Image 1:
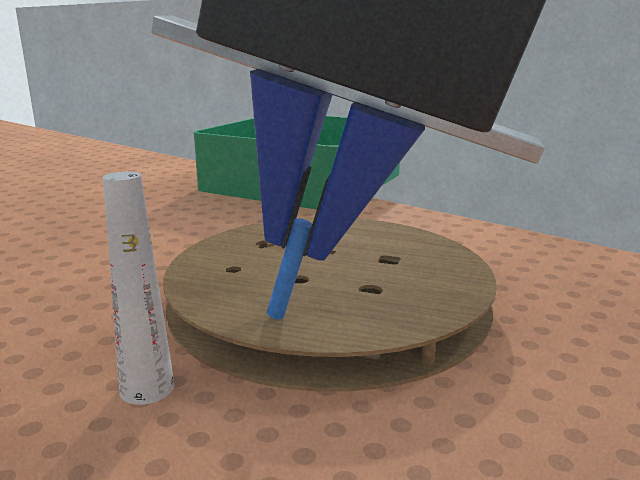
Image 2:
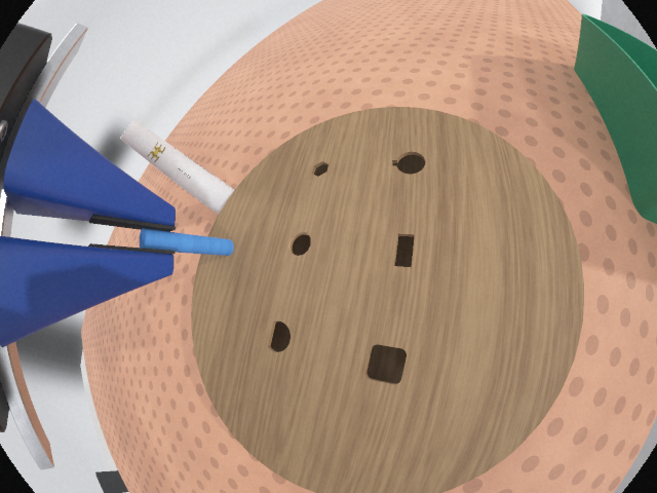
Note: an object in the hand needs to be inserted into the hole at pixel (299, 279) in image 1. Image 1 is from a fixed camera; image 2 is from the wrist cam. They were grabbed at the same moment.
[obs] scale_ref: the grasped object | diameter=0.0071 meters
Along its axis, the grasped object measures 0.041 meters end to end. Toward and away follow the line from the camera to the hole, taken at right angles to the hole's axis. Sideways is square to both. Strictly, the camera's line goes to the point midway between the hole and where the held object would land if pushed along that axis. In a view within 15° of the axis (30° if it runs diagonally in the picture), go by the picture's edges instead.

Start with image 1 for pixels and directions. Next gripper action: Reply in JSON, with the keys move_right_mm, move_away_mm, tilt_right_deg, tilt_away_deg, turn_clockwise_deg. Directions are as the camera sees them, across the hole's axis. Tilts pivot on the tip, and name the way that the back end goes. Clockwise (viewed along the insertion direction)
{"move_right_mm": 10.3, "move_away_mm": 35.0, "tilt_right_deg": -16, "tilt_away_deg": 6, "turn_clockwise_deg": 0}

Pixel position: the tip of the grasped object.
(275, 313)

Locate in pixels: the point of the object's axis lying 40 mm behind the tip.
(302, 224)

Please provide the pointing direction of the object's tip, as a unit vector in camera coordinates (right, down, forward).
[-0.28, 0.87, 0.40]

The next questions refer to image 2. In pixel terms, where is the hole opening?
(299, 243)

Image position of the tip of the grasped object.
(228, 247)

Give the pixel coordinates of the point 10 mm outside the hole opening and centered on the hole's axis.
(284, 232)

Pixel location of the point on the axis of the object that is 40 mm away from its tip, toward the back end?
(143, 239)

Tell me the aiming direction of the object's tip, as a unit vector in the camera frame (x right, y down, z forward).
[0.43, 0.07, 0.90]

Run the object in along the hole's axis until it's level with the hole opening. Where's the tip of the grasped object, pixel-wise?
(230, 248)

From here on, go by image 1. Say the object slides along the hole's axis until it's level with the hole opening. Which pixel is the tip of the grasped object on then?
(275, 316)
